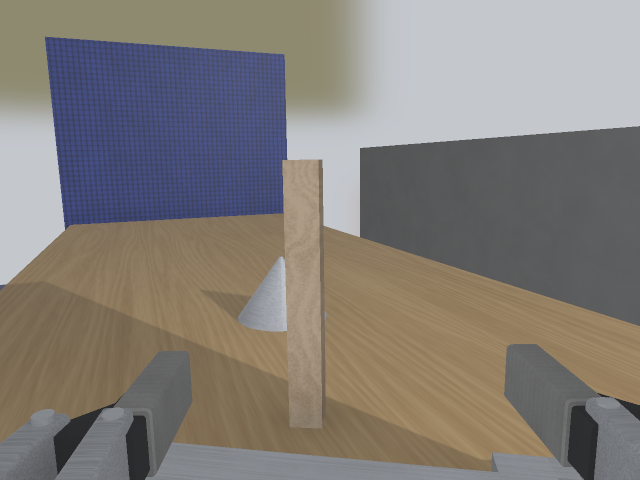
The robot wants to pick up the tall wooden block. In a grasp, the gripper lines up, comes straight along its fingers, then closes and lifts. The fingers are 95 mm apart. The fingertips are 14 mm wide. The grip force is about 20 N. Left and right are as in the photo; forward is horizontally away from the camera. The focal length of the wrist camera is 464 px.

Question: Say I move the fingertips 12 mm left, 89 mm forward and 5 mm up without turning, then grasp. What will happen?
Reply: It's held firmly, and lifts cleanly.

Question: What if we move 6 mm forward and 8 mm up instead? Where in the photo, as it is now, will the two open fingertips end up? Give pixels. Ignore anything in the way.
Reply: [194, 345] and [499, 338]

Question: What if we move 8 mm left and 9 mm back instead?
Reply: [153, 393] and [489, 386]

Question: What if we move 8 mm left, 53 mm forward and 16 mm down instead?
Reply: [209, 355] and [434, 351]
